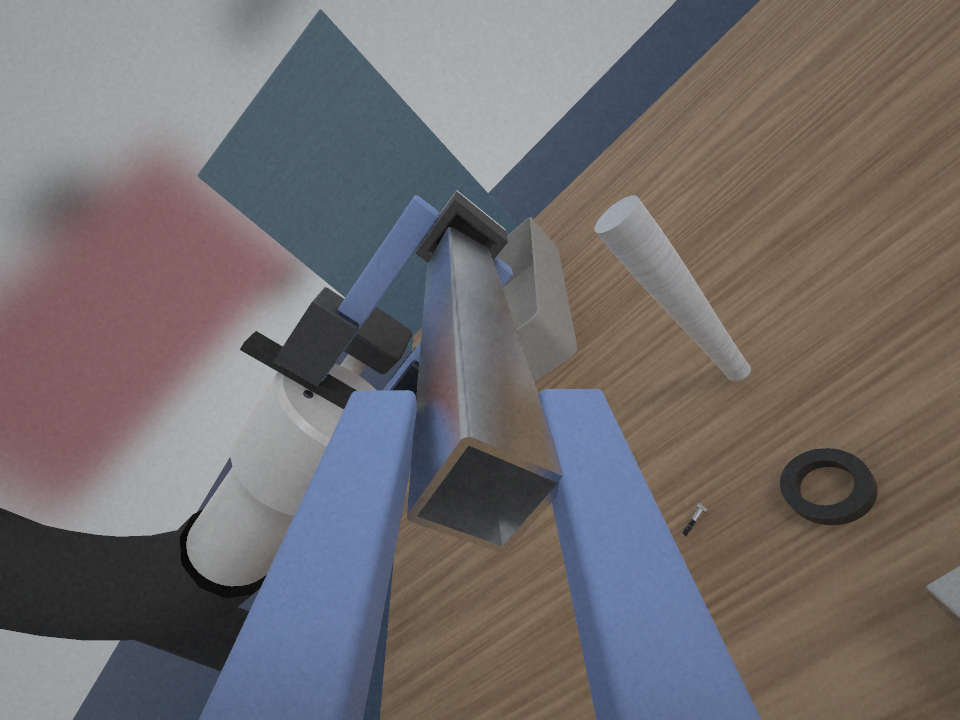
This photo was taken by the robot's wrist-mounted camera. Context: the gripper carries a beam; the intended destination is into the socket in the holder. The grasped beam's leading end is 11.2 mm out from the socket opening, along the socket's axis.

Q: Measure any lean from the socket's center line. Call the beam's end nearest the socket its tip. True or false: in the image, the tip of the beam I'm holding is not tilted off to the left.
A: False

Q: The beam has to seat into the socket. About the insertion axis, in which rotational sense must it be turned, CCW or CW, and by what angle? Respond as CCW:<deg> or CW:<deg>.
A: CW:7

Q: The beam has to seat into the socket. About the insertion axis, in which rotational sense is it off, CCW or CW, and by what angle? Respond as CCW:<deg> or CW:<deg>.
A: CCW:7

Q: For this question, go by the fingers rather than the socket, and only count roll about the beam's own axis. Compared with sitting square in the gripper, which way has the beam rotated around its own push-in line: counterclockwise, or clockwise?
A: It has rotated clockwise, by 31 degrees.

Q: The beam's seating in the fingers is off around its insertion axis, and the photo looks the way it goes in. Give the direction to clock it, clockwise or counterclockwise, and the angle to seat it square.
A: counterclockwise, 31°

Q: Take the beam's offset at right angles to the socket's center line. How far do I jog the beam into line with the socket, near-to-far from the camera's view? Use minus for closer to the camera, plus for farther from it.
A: -1.6 mm

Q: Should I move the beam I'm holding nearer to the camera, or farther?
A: I should move it nearer.

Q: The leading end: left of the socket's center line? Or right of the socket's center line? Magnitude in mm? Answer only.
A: 0.9 mm left

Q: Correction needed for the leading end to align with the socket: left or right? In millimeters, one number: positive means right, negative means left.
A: +0.9

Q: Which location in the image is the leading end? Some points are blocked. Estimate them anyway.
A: [458, 258]

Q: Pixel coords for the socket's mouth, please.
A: [461, 247]

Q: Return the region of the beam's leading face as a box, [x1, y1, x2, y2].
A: [425, 225, 491, 289]

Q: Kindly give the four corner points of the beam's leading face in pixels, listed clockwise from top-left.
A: [449, 225], [491, 249], [466, 289], [425, 267]

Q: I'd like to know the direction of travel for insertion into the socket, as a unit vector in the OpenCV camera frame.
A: [-0.01, -0.49, 0.87]

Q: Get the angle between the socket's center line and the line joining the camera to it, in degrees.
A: 15

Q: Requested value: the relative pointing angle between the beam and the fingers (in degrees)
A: 5

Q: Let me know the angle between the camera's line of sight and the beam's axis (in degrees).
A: 17

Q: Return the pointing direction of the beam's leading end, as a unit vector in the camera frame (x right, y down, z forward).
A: [-0.08, -0.49, 0.87]

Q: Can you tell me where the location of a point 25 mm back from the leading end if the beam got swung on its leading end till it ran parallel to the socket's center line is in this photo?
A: [455, 278]

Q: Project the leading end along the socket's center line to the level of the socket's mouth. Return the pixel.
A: [459, 251]

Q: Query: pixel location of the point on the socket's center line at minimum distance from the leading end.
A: [460, 255]
